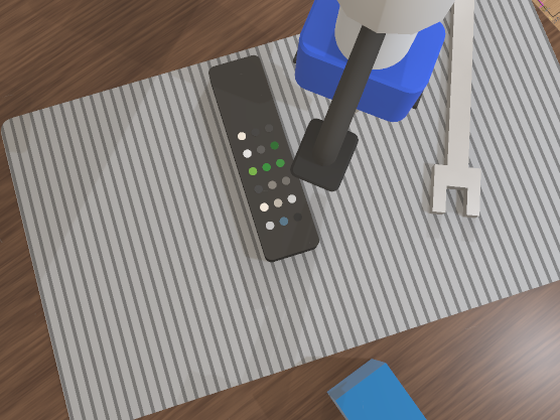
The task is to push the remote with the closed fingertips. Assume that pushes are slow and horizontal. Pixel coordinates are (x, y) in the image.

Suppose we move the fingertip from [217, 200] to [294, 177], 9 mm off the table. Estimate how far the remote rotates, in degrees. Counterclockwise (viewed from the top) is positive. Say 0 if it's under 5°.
31
